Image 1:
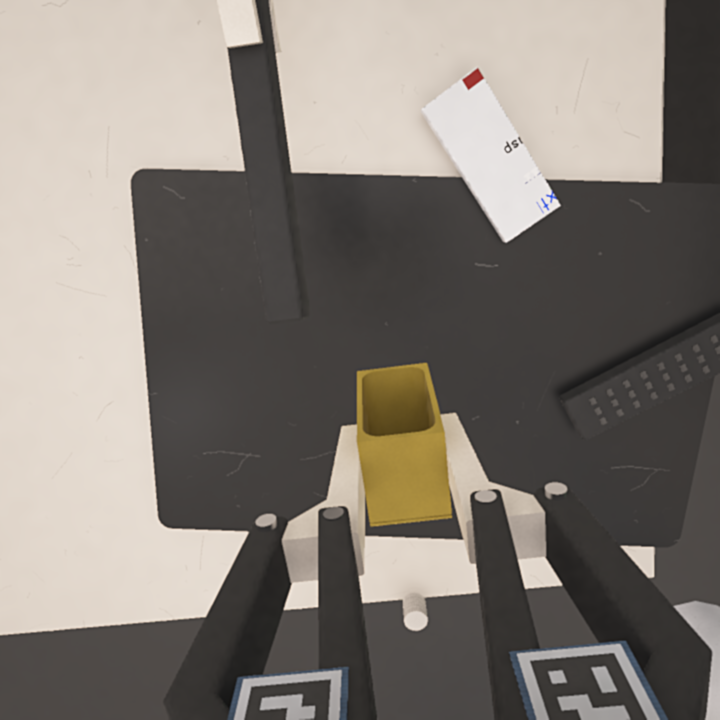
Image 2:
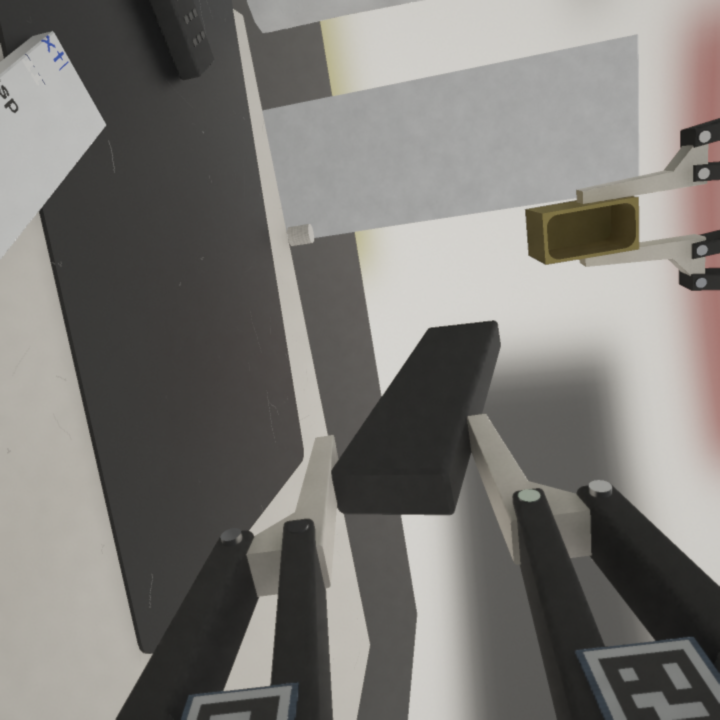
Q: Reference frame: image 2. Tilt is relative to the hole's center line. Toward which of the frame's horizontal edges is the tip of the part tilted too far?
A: Toward the top edge

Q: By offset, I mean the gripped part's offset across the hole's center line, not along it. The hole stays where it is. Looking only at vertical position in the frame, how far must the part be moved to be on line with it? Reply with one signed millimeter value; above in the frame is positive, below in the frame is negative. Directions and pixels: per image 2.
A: +47.5 mm

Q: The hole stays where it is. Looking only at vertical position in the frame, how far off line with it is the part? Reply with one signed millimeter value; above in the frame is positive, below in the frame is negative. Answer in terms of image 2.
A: -47.5 mm

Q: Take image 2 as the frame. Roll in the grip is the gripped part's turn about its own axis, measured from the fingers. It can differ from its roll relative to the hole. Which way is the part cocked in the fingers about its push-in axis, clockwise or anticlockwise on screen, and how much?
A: anticlockwise, 3°

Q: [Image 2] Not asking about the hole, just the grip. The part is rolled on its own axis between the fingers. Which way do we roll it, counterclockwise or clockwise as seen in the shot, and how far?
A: Clockwise, 3°

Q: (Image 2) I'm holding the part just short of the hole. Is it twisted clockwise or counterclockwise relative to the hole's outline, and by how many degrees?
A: Counterclockwise, 2 degrees.

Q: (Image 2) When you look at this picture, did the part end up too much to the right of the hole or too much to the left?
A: left

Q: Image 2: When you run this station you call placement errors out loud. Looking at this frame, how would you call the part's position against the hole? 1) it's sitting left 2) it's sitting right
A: 1

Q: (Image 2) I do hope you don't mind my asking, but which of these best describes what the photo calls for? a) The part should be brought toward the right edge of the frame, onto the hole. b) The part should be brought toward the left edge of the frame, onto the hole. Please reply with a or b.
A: a

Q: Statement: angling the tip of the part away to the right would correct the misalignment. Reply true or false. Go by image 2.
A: false
